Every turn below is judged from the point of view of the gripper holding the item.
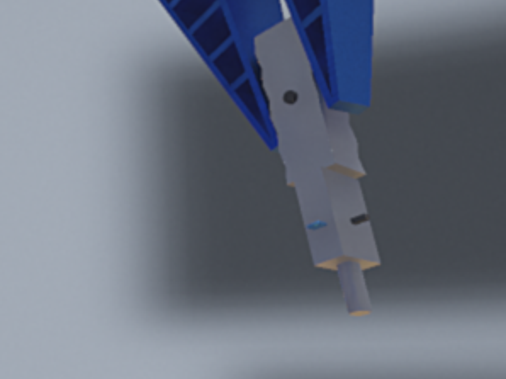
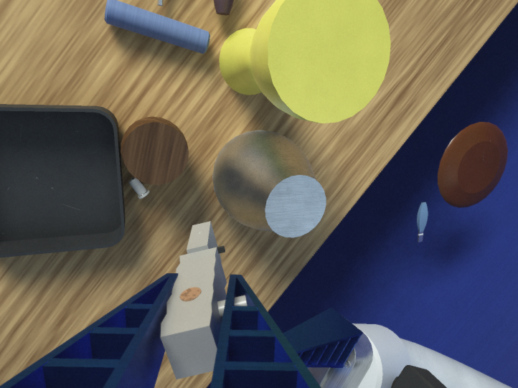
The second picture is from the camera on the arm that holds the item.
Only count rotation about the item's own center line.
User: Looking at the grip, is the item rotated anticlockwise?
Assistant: Yes

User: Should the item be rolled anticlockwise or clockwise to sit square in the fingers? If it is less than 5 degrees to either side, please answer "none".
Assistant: Clockwise
